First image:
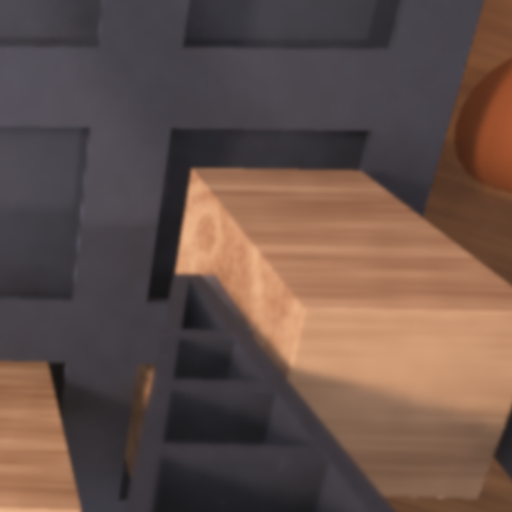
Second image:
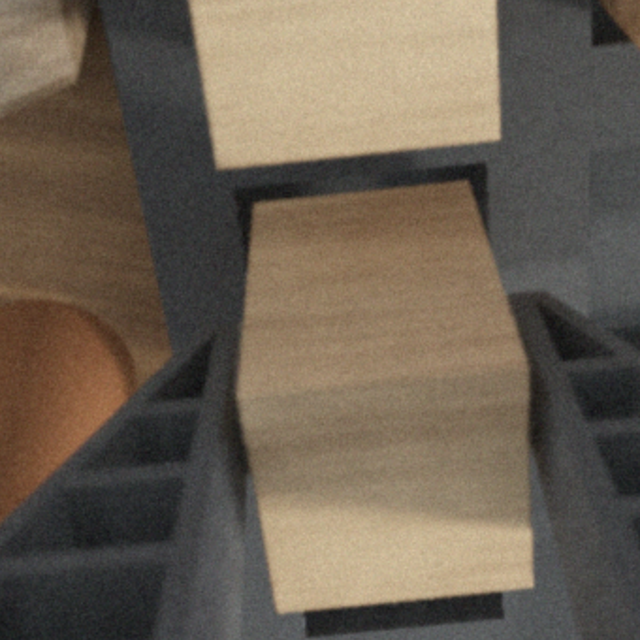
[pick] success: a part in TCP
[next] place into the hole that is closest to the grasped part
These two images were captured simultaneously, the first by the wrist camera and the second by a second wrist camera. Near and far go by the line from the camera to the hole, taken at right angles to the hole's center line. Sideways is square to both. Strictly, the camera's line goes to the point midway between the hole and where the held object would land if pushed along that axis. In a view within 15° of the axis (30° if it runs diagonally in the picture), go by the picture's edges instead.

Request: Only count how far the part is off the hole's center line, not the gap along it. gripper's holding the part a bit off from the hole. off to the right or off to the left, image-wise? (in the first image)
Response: to the left

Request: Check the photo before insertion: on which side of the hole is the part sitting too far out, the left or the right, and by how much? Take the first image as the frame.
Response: The left, 2 mm

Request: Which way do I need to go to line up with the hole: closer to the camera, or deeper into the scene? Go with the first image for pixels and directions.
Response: Closer to the camera.
